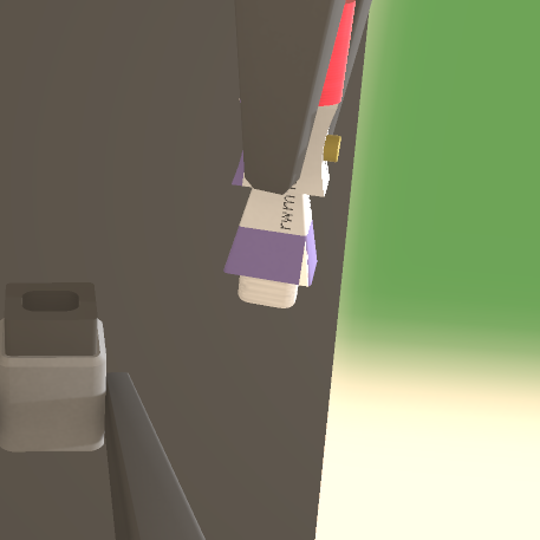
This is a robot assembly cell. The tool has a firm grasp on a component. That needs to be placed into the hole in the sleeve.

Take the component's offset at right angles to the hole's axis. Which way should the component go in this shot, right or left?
It should go left.
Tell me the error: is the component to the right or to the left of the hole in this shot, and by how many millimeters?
To the right, 32.4 millimeters
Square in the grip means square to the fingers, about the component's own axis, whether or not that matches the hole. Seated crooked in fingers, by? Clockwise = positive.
-12°
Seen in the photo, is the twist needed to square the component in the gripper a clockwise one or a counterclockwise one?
It's a clockwise twist.
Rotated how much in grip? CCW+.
+12°
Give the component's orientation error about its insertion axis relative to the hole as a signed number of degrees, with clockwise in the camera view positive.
21°
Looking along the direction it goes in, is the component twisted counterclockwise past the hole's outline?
No.
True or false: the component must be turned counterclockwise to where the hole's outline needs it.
True
